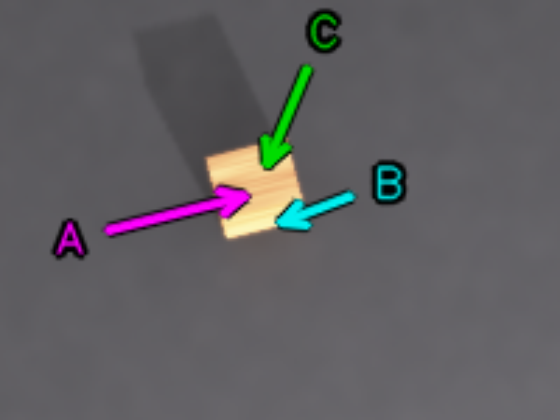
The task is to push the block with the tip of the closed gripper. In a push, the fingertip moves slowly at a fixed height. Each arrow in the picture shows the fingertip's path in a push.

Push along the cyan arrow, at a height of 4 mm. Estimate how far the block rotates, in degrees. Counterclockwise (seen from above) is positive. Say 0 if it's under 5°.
-39
